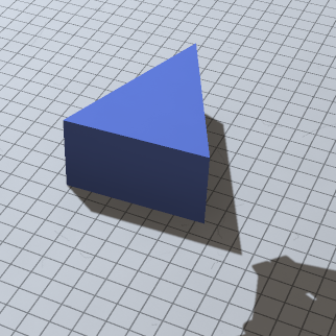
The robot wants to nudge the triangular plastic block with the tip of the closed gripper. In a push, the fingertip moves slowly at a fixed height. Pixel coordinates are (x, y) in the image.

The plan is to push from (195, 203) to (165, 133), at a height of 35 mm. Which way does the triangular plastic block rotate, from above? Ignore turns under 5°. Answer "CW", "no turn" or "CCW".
CCW
